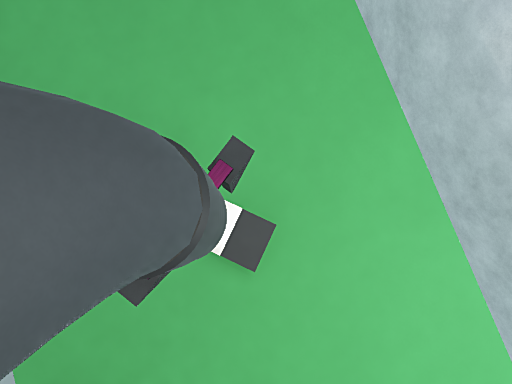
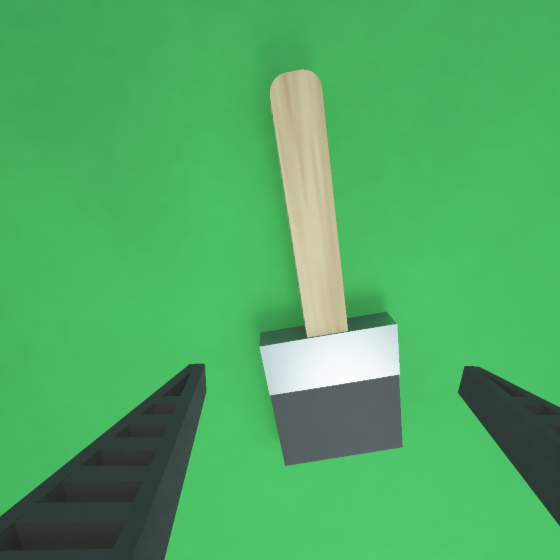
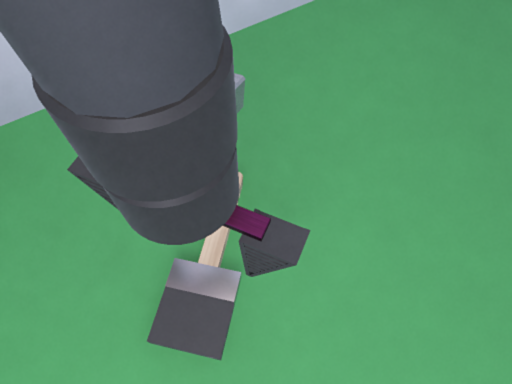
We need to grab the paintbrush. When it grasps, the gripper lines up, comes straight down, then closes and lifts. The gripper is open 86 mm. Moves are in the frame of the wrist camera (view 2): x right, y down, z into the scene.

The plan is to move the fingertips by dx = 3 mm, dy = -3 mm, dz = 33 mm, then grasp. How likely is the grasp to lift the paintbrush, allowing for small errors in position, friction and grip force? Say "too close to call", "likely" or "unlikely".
too close to call

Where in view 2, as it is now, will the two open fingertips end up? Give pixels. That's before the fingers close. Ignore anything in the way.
(230, 346) and (424, 348)

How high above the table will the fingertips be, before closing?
14 mm
